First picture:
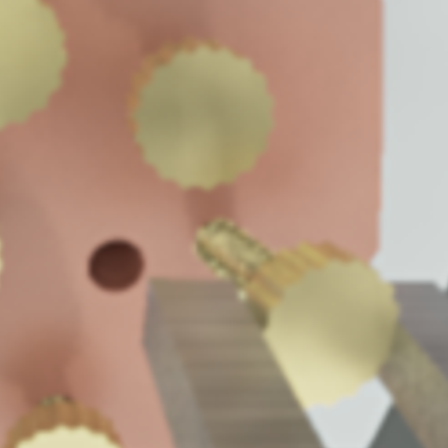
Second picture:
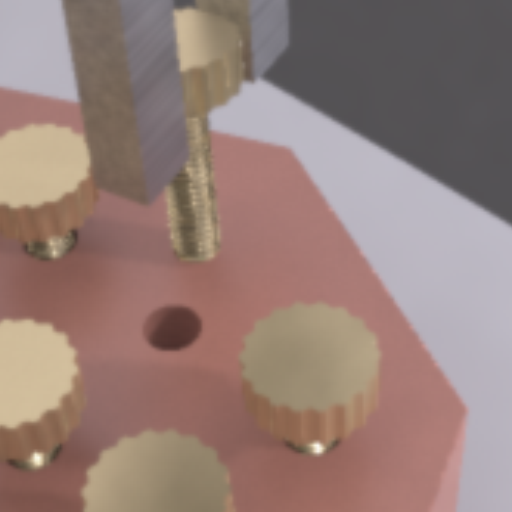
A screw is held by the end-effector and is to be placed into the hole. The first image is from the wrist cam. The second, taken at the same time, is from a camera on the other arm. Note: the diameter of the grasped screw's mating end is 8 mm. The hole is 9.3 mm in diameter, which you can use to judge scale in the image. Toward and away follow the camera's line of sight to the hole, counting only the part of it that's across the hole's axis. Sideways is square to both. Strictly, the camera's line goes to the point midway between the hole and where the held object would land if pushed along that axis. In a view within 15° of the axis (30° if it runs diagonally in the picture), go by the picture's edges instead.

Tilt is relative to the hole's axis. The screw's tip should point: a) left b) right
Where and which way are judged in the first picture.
b
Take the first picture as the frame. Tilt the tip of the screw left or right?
Right
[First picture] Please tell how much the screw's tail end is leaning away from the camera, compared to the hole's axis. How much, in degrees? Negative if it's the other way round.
-1
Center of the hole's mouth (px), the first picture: [116, 266]
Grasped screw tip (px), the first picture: [217, 242]
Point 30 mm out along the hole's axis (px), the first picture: [146, 359]
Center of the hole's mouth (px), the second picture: [172, 327]
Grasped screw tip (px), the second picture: [197, 248]
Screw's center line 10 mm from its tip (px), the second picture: [191, 198]
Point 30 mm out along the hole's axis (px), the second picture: [151, 189]
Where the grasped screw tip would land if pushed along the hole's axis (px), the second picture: [197, 251]
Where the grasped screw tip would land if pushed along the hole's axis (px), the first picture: [216, 240]
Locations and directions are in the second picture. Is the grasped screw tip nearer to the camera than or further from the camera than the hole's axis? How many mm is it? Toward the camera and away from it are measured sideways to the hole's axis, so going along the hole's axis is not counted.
15.3 mm further
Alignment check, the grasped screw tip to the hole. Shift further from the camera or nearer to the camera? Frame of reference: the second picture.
Nearer
